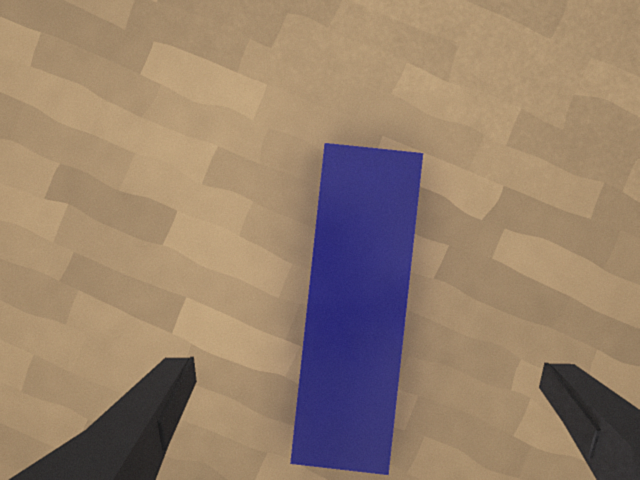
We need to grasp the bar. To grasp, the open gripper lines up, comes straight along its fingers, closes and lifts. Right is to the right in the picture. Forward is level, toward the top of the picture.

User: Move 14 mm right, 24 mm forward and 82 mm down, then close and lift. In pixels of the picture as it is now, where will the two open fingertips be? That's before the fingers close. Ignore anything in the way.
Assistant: [287, 253] and [477, 255]

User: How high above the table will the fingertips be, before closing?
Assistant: 13 mm

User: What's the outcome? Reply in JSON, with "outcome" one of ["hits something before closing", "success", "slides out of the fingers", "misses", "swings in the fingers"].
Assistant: {"outcome": "success"}

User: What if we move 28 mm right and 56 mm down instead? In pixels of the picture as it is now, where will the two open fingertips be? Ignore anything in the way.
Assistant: [319, 323] and [541, 326]

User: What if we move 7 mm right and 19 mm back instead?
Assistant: [225, 447] and [571, 454]
